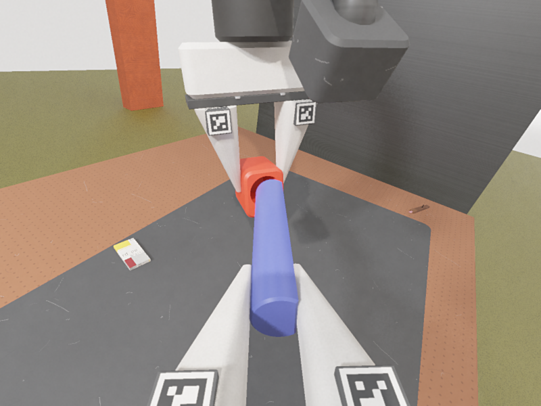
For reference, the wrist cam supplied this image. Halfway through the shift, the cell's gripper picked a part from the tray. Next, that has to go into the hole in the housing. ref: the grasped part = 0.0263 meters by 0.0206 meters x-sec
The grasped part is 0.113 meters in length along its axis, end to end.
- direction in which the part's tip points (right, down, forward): [-0.02, -0.50, 0.86]

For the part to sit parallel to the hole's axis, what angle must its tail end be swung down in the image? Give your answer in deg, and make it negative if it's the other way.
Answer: -5

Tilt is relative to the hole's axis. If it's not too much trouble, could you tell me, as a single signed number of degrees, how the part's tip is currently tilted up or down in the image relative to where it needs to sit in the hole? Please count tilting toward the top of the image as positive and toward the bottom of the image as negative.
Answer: +5°
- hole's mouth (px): (266, 191)

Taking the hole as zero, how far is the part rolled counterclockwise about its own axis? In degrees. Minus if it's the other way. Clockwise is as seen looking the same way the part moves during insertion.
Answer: 0
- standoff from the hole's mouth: 15.4 mm
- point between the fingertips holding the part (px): (271, 269)
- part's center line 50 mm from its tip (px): (274, 230)

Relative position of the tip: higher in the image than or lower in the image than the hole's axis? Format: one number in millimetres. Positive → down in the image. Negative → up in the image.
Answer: -4.4
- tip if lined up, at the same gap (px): (272, 198)
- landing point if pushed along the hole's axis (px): (266, 186)
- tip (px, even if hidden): (272, 193)

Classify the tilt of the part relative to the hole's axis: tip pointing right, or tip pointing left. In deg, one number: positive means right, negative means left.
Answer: +18

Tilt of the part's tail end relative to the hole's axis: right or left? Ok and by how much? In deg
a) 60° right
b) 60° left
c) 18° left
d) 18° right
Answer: c
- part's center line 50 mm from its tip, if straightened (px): (299, 223)

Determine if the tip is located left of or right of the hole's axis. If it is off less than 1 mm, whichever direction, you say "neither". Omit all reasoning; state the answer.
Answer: neither
